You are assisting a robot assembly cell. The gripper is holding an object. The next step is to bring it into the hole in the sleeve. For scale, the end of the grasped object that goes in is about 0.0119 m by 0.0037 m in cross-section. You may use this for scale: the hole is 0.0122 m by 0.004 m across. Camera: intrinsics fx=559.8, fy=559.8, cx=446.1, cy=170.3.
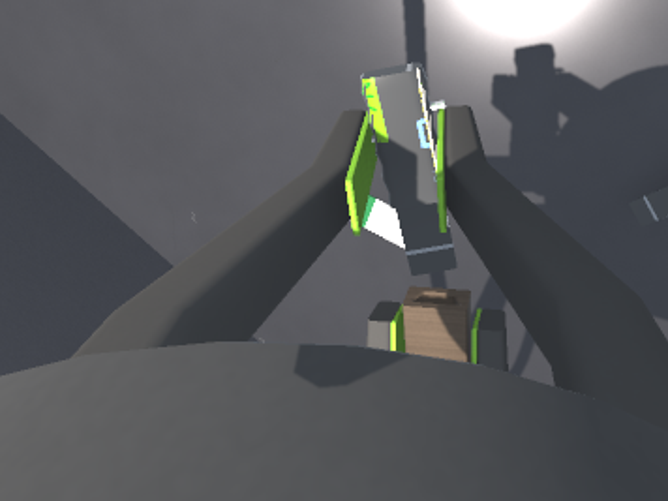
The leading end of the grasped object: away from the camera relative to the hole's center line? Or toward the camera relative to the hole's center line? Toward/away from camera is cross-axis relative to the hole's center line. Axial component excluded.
toward

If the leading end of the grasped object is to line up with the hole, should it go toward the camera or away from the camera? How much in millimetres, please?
away, 2 mm

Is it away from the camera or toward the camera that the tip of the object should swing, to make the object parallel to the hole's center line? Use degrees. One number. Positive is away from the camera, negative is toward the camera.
0

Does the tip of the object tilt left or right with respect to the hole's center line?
right

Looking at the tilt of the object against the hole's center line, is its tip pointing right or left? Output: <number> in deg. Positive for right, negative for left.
+9

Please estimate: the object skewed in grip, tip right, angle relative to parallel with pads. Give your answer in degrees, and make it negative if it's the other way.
+8

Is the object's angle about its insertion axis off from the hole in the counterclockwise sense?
Yes.
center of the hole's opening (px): [437, 297]
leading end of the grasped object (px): [434, 268]
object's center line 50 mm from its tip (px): [392, 79]
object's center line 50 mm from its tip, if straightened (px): [426, 75]
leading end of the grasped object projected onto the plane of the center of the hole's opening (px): [435, 303]
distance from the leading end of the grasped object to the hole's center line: 2 mm
